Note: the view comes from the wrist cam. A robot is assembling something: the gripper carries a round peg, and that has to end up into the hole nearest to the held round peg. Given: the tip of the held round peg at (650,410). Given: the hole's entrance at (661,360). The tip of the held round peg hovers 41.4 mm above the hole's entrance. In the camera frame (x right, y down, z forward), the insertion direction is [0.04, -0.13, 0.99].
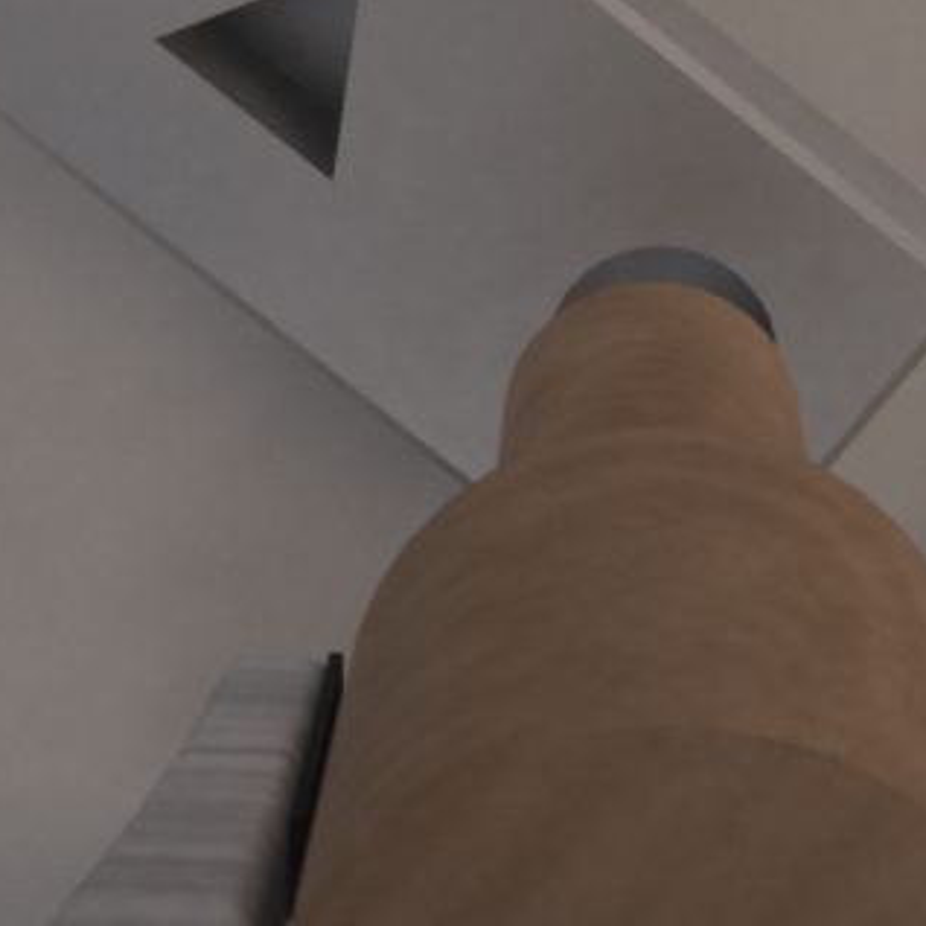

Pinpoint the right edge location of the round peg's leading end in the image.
(765,410)
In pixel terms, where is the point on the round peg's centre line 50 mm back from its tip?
(663,837)
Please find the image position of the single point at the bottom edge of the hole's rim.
(660,473)
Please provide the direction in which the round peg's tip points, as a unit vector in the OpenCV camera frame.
[0.00, -0.24, 0.97]
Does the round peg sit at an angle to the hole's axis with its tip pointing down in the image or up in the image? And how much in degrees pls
Up, 6 degrees
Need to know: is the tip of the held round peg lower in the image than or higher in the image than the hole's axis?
Higher
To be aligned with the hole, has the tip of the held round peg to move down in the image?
Yes
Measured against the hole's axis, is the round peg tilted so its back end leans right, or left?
Right
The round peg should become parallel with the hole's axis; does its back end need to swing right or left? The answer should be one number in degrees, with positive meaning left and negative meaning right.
2
